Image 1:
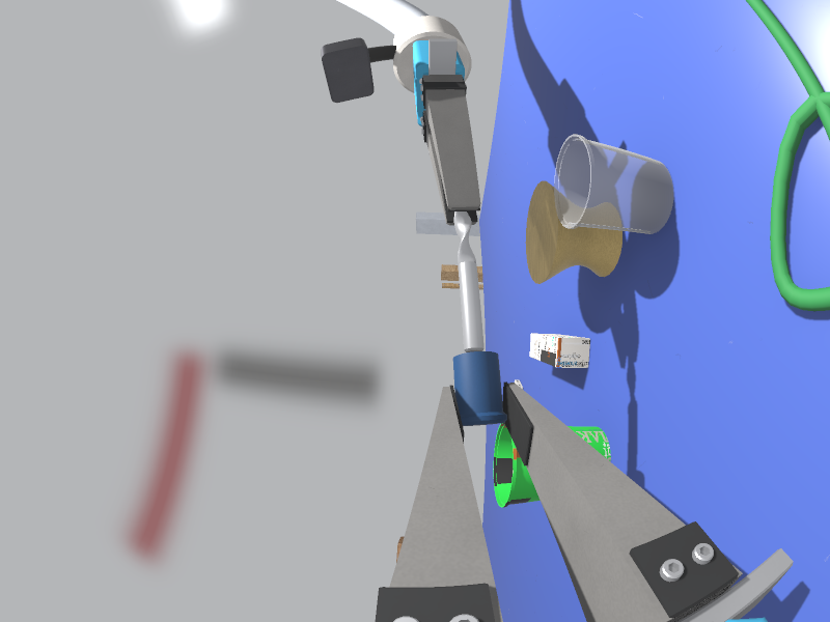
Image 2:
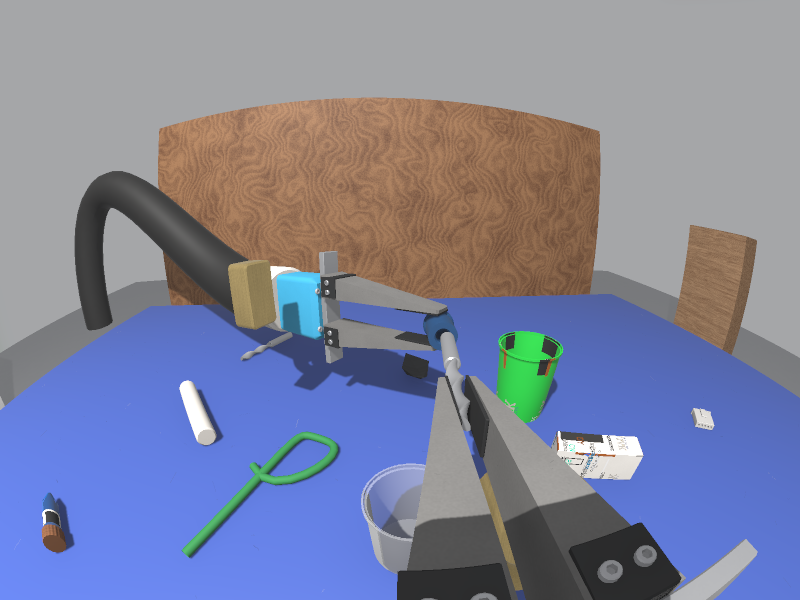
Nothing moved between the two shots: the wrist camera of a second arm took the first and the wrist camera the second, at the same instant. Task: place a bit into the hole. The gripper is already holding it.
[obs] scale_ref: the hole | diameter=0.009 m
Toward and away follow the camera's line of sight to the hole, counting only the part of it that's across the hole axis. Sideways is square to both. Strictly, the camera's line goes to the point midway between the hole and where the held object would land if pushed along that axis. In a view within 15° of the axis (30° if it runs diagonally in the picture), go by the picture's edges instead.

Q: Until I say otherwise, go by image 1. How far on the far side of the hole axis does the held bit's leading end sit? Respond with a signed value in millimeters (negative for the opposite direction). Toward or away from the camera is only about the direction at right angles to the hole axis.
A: 2.1
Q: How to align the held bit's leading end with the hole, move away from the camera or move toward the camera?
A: toward
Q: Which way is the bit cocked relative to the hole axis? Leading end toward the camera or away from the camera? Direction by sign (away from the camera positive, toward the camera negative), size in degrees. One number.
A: 4
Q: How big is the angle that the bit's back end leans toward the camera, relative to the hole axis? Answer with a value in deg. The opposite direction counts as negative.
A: 4
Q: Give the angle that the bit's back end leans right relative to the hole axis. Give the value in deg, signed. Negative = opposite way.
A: 1
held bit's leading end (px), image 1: (474, 351)
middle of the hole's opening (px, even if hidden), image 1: (475, 357)
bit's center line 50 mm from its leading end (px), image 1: (465, 247)
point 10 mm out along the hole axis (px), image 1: (473, 334)
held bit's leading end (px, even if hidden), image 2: (447, 338)
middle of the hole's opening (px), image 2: (443, 336)
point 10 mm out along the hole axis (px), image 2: (445, 342)
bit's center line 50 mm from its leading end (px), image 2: (453, 372)
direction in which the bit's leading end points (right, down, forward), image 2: [0.08, -0.22, 0.97]
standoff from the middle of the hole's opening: 2.9 mm
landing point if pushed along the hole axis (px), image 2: (446, 336)
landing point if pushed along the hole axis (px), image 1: (474, 358)
